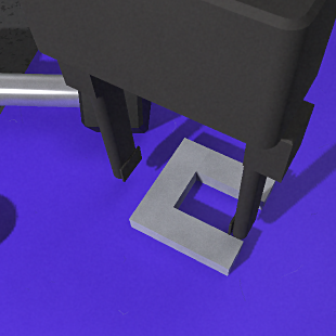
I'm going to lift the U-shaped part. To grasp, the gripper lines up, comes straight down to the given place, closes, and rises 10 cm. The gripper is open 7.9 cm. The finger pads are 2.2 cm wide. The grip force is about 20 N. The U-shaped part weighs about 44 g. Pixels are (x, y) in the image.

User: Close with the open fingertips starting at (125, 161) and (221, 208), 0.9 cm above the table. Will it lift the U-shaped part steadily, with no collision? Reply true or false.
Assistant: true
